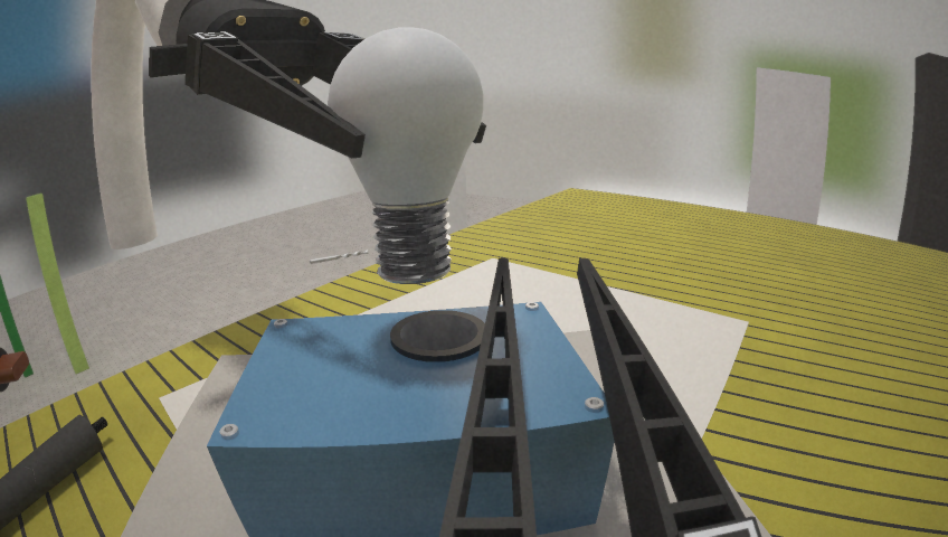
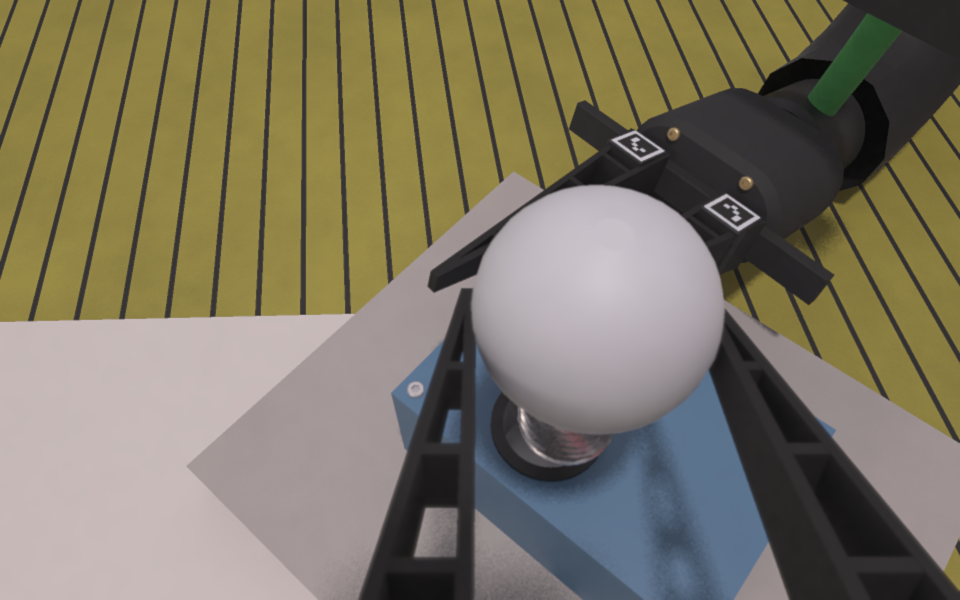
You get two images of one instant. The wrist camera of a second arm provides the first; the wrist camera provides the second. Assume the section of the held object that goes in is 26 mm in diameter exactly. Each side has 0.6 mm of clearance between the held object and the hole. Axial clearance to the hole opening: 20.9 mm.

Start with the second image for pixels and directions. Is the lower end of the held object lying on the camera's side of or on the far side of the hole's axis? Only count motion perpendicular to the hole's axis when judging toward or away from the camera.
Camera's side
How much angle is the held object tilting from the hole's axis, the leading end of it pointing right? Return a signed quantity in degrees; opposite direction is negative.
0
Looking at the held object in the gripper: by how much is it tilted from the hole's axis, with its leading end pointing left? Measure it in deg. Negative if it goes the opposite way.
0
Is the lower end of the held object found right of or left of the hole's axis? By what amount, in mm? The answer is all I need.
Right, 4 mm
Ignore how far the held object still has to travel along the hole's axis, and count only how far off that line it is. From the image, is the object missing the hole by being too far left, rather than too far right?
No
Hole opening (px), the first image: (439, 331)
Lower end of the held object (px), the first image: (414, 271)
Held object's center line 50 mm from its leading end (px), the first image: (406, 122)
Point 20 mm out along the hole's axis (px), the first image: (436, 277)
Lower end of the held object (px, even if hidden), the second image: (565, 421)
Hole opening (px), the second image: (548, 423)
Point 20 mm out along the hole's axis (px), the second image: (554, 393)
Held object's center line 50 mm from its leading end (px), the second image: (590, 325)
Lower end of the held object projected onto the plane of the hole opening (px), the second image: (557, 449)
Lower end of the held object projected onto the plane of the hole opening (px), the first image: (418, 326)
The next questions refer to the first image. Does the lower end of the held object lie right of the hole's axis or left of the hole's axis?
Left
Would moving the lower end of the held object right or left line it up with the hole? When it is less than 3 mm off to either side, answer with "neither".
Right
